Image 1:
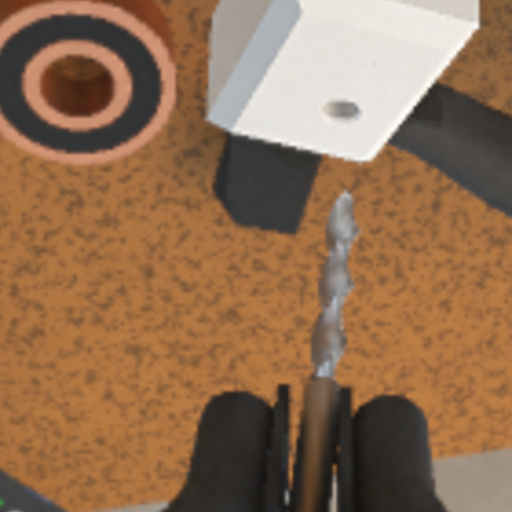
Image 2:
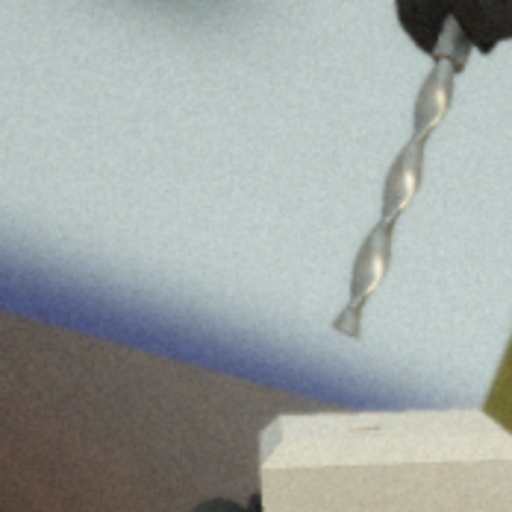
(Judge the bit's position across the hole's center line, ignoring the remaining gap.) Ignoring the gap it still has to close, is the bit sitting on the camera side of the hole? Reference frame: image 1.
No
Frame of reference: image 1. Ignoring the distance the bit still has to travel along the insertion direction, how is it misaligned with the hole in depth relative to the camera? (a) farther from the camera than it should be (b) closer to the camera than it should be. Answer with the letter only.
a
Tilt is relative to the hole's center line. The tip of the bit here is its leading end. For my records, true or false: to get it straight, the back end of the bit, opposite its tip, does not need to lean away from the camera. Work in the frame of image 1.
False
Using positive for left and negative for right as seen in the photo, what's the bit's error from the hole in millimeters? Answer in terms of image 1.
-1 mm
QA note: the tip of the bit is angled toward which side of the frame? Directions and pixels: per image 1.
Right
